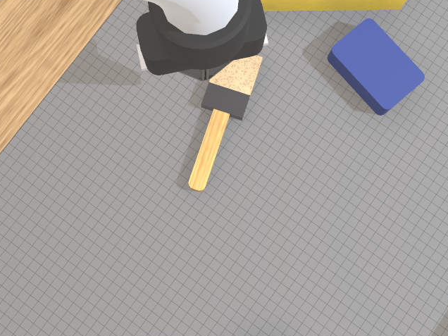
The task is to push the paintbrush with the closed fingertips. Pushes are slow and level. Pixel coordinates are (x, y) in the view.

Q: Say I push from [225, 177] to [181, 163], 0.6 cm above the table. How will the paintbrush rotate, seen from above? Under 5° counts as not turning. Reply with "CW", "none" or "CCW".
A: CW
